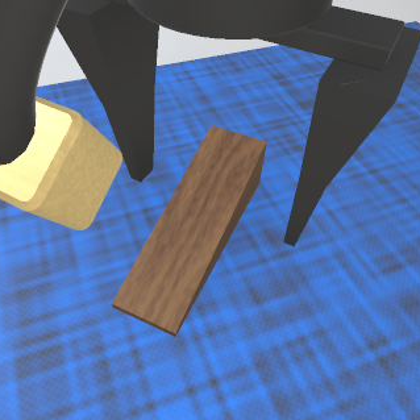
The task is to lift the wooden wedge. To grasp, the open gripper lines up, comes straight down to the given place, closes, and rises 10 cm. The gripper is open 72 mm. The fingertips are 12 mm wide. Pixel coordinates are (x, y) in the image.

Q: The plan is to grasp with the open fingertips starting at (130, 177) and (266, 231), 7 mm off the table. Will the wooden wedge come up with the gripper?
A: Yes
